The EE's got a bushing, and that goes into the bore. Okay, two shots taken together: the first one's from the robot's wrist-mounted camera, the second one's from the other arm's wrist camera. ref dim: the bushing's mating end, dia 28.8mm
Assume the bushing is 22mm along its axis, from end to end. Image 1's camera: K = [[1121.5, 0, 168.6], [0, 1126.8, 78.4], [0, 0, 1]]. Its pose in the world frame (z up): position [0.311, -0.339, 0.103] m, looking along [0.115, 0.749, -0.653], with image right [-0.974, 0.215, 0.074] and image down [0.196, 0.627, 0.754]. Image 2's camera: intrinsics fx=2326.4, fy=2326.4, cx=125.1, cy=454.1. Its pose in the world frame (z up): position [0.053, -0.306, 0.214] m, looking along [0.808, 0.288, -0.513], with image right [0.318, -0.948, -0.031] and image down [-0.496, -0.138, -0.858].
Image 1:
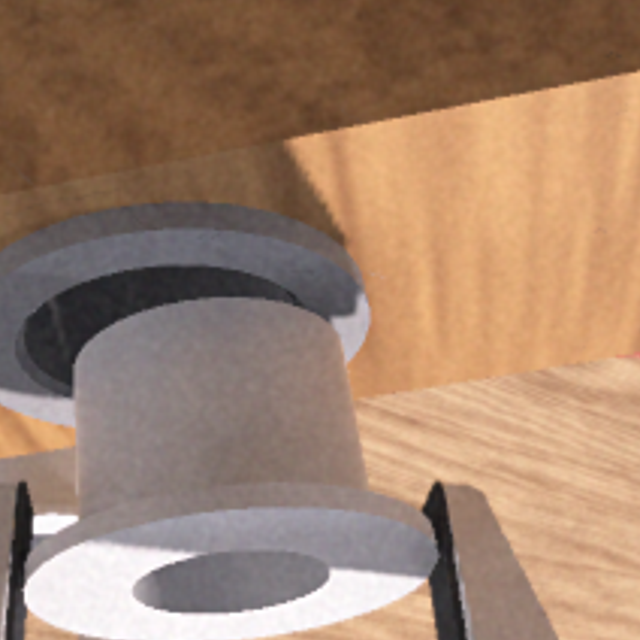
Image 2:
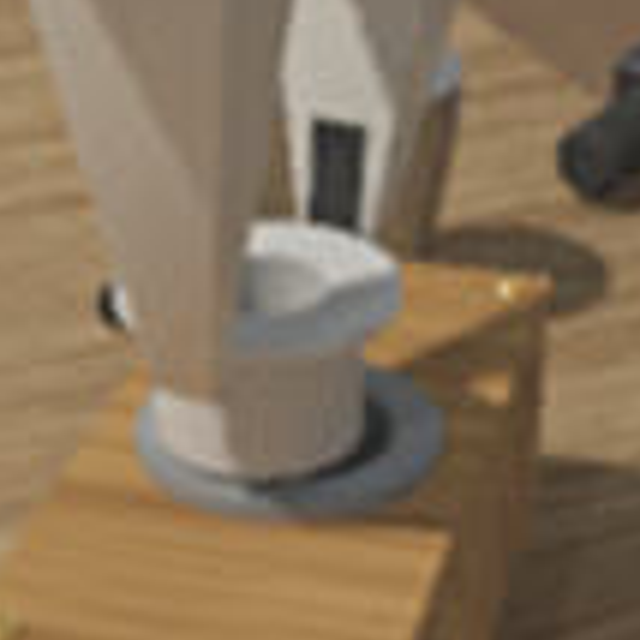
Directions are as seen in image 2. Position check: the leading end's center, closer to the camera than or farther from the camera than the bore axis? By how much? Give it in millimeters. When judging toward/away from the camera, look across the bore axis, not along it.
3.1 mm closer

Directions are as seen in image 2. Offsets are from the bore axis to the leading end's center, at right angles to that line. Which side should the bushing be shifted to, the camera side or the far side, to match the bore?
The far side, 3.1 mm.
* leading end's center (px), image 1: (208, 366)
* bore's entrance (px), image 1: (164, 344)
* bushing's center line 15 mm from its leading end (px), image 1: (223, 507)
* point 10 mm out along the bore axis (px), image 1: (171, 435)
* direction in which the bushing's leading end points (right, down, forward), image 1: [-0.07, -0.76, 0.65]
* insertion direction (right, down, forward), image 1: [-0.07, -0.75, 0.65]
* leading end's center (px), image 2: (259, 424)
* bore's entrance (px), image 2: (289, 423)
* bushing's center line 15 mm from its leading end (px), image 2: (259, 330)
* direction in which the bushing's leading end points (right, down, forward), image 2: [0.03, 0.86, 0.51]
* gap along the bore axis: 1.7 mm
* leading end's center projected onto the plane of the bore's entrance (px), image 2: (259, 434)
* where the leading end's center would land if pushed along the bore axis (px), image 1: (207, 351)
